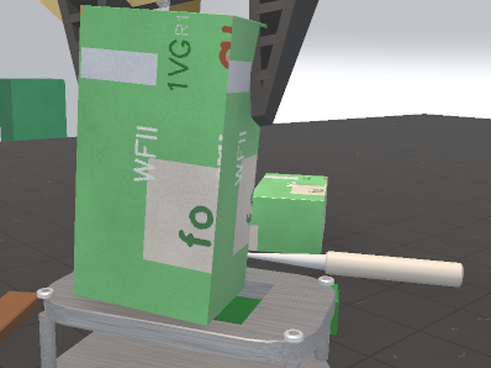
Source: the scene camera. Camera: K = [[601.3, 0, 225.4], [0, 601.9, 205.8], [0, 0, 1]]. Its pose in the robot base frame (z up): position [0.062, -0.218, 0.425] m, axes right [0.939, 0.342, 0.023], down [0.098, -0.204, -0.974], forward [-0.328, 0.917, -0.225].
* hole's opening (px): x=191, y=292
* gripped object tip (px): x=162, y=290
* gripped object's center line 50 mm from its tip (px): x=172, y=140
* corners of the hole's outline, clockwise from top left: x=101, y=300, x=153, y=266, x=274, y=284, x=241, y=324
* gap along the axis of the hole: 3.2 mm
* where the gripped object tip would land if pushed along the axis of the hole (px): x=162, y=299
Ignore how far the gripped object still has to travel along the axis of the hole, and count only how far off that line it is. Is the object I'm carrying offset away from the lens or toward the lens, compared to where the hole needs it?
It's offset toward the lens.
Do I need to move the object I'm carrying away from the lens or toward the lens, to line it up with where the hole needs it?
I need to move it away from the lens.
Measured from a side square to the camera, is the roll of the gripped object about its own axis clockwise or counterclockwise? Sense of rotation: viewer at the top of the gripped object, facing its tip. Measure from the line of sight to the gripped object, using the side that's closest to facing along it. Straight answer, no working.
clockwise
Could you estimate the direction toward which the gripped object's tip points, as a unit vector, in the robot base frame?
[-0.06, -0.01, -1.00]
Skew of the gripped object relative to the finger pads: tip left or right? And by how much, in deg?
left, 13.7 degrees
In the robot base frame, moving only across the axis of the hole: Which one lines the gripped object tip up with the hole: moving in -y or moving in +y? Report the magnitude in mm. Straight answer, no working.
+y, 10.3 mm
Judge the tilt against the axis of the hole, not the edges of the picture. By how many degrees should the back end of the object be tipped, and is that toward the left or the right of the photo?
3.5°, toward the left.
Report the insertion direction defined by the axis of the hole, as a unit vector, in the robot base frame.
[0.00, 0.00, -1.00]
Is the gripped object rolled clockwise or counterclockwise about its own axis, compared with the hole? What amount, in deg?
0.0 degrees
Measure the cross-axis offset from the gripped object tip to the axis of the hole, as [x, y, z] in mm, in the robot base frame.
[6.2, 10.3, 0.0]
